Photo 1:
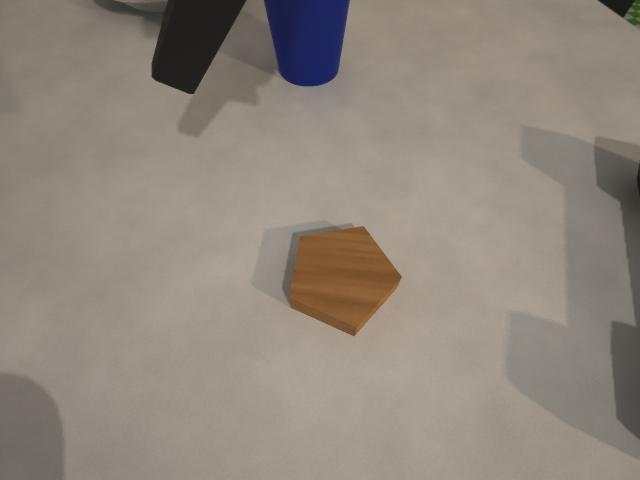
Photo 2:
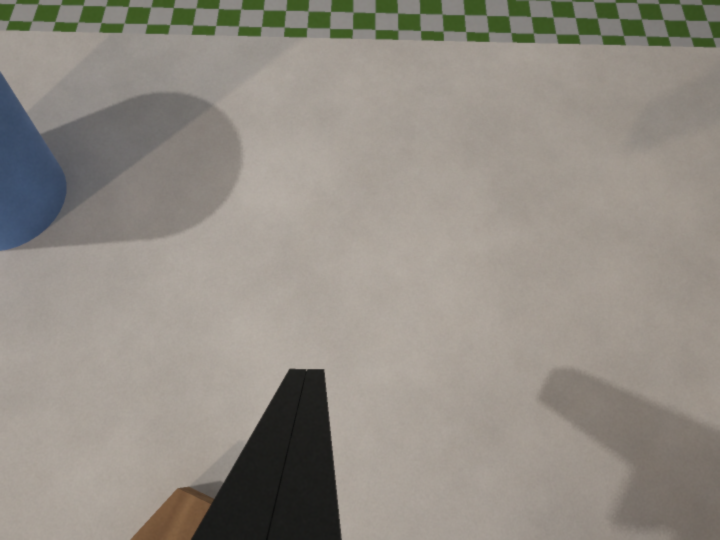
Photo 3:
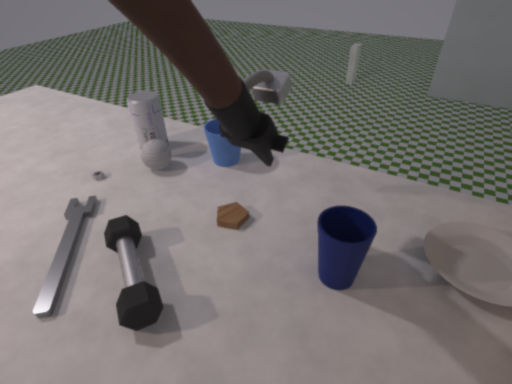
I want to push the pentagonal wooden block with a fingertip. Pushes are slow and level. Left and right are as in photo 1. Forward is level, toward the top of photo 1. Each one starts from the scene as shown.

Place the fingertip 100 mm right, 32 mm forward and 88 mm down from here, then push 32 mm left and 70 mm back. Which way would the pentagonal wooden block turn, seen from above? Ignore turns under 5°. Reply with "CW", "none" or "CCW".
CW

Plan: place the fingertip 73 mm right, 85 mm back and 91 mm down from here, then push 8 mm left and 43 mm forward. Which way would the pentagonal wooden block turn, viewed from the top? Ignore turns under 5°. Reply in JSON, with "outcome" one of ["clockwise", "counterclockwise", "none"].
{"outcome": "none"}

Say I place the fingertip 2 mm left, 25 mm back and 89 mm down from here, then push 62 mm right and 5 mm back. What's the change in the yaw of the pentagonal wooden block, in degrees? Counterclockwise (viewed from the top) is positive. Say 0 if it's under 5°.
0
